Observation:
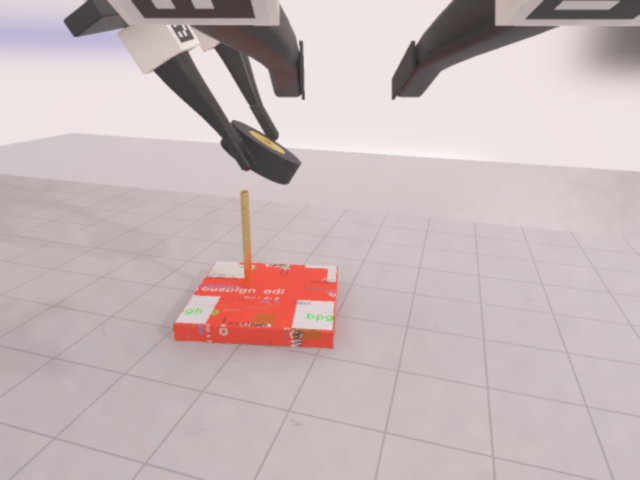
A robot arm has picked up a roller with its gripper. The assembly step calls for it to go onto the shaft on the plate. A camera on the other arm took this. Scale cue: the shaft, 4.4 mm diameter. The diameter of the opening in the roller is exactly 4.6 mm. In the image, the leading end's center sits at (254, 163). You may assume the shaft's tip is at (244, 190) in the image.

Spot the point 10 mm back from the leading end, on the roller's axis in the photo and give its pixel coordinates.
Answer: (264, 146)
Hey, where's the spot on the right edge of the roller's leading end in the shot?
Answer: (288, 182)
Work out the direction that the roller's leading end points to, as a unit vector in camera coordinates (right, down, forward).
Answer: [-0.54, 0.80, 0.25]
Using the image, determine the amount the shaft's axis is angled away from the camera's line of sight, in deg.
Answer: 75
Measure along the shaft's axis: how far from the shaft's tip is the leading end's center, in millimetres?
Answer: 14 mm
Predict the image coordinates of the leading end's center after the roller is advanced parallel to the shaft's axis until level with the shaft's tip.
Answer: (255, 190)
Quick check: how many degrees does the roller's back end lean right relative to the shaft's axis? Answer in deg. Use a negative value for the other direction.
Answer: 32
